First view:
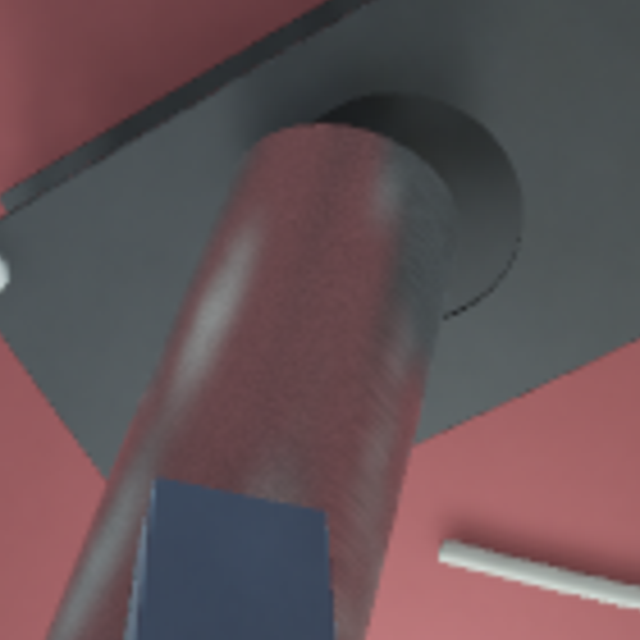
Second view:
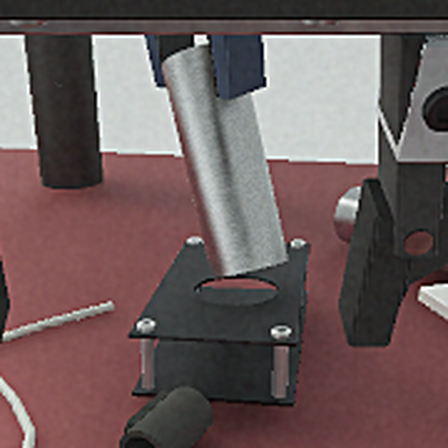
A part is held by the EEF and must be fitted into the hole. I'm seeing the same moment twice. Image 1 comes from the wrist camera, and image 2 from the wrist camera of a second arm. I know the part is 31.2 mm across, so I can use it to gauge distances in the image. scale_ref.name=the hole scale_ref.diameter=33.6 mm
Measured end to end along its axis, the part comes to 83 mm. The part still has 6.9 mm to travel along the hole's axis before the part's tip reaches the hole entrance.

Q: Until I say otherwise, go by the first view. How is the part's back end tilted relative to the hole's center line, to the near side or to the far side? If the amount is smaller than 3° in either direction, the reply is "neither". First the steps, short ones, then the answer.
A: Tip at (342, 217)
30 mm back along its center line: (288, 390)
If it were straight, that would be at (304, 316)
The difference has a component of 84.6 px to the far side
At about 7.68 px/mm, that's 84.6 / 7.68 = 11.0 mm
Its back end leans asin(11.0 / 30) = 22° that way, so its tip points to the near side
So: Far side

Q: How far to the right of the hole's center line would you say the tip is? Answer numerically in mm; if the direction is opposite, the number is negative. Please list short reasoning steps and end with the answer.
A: Tip at (342, 217), hole at (398, 212)
Gap along the axis ≈ 6.9 mm
Pushed straight in, it lands at (350, 198)
Its miss has a component of 50.7 px left
Scale that way ≈ 7.43 px/mm
Offset = 50.7 / 7.43 = 6.8 mm
So: -6.8
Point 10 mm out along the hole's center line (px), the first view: (390, 240)
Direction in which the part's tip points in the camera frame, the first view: [0.24, -0.65, 0.72]
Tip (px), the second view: (249, 269)
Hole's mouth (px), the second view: (236, 289)
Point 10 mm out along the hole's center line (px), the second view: (236, 265)
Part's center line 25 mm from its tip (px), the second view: (235, 207)
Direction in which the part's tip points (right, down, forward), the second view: [0.24, 0.96, 0.16]
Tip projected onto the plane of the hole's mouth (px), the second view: (249, 285)
